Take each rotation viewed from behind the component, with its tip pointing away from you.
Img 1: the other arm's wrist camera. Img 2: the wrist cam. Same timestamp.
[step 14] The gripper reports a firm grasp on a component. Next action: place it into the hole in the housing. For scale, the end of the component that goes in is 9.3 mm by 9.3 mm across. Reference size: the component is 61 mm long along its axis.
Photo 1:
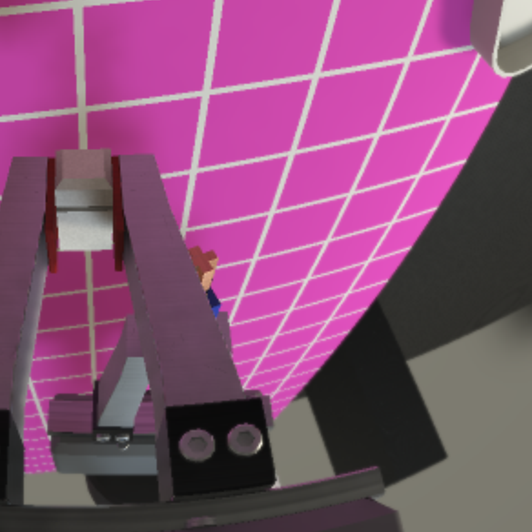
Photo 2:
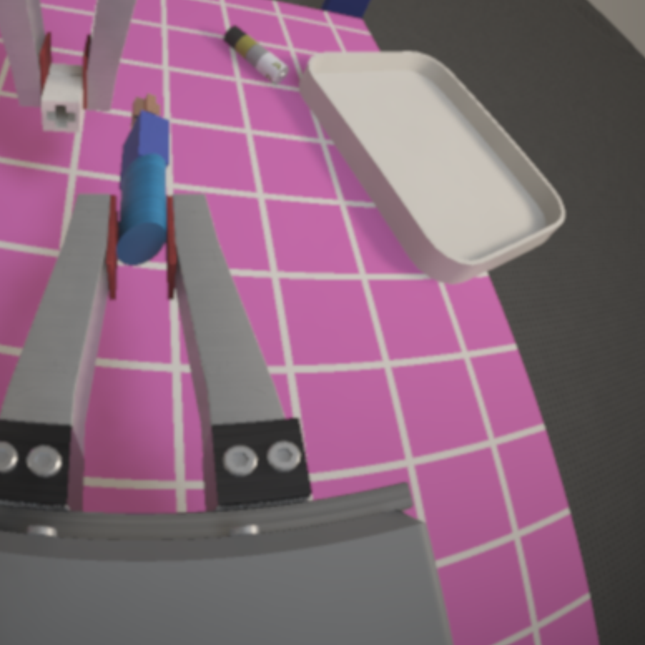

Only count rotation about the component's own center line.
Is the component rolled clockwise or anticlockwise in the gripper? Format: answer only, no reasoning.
clockwise
